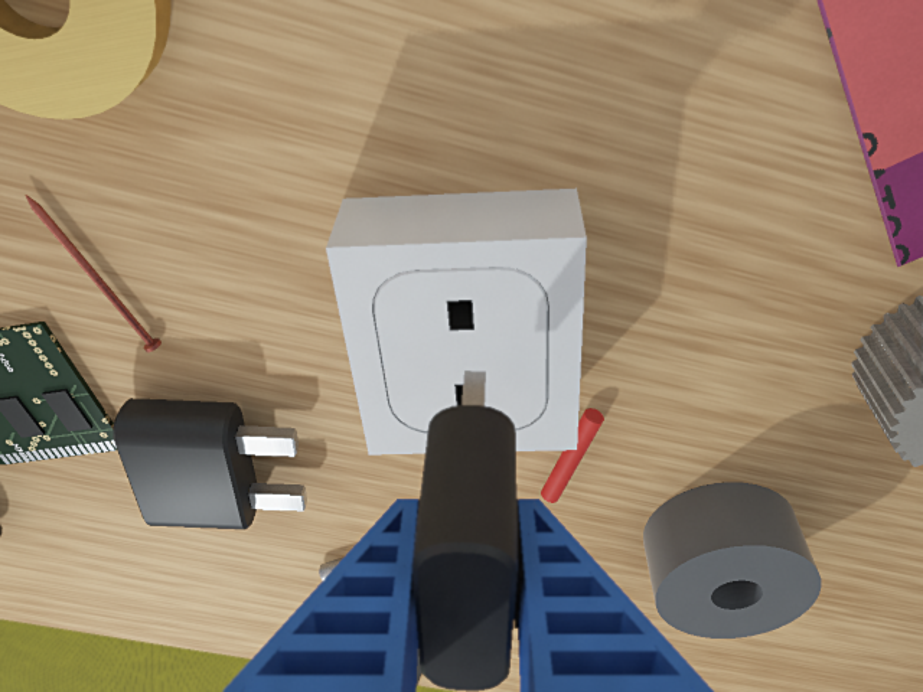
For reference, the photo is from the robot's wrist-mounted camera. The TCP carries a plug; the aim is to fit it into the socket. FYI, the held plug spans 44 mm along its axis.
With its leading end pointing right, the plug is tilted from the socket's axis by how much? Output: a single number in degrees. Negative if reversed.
+1
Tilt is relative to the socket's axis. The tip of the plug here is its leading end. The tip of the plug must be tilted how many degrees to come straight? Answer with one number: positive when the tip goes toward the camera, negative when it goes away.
-2°
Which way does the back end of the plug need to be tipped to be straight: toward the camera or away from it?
The back end needs to be tipped toward the camera.
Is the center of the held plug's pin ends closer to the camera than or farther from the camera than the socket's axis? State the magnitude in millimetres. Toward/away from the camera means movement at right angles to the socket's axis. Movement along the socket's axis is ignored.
3.4 mm farther
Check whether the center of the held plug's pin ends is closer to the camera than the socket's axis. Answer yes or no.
No
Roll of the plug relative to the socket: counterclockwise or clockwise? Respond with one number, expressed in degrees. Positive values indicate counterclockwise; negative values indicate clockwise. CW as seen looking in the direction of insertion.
-4
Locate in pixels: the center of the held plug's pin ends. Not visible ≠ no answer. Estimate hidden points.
(474, 423)
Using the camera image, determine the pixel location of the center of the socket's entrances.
(464, 357)
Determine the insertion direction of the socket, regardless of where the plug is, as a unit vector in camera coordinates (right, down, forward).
[0.03, -0.62, 0.78]
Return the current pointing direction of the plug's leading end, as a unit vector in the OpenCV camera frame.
[0.04, -0.64, 0.76]
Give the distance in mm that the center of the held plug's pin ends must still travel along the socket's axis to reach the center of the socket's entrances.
16.0 mm
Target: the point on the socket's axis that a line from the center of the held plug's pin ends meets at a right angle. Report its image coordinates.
(461, 409)
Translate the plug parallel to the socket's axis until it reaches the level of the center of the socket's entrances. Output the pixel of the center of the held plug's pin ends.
(476, 370)
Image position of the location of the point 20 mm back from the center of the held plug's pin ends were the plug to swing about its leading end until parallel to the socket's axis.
(472, 502)
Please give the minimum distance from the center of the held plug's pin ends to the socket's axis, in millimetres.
4.4
